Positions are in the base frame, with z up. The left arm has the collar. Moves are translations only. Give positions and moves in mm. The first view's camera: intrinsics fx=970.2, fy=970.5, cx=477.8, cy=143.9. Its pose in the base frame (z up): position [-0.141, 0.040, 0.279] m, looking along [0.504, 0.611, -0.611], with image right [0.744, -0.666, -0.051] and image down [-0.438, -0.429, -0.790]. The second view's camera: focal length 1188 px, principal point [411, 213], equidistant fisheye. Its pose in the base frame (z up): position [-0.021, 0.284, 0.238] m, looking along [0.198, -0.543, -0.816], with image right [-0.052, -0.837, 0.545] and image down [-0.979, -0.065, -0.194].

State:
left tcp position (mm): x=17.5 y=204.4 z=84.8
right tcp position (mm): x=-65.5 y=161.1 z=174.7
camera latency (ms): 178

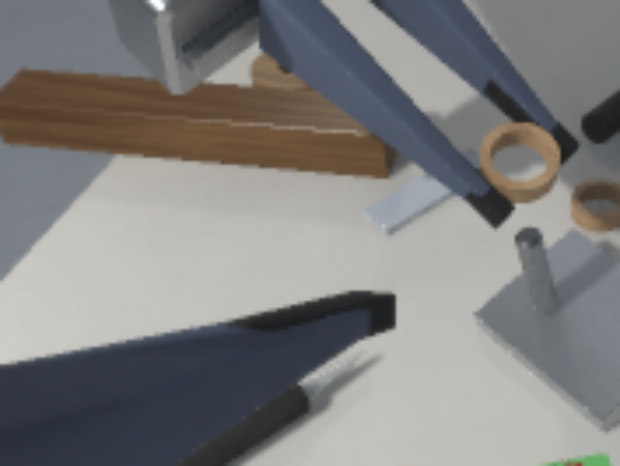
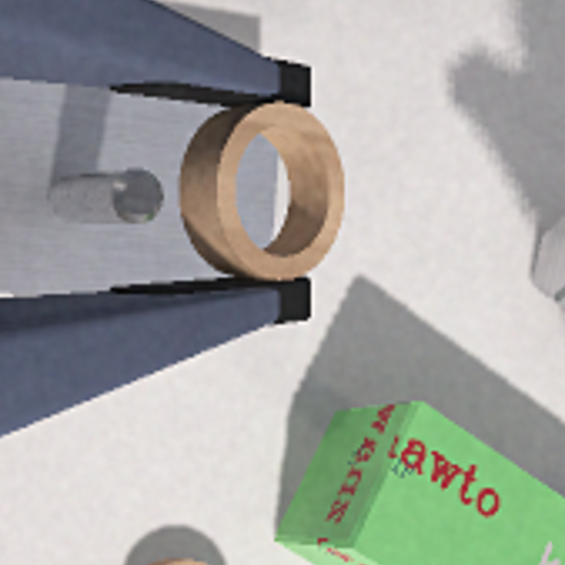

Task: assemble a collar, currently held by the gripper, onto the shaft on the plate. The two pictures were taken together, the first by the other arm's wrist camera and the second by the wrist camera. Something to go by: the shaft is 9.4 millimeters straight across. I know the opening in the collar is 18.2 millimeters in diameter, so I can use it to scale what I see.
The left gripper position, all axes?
x=17.5 y=204.4 z=84.8

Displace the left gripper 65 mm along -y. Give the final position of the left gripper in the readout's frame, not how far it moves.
x=17.5 y=139.4 z=84.8

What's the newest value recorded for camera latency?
178 ms

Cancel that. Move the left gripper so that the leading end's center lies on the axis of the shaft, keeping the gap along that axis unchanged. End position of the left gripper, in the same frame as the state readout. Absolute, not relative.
x=17.1 y=207.8 z=84.7
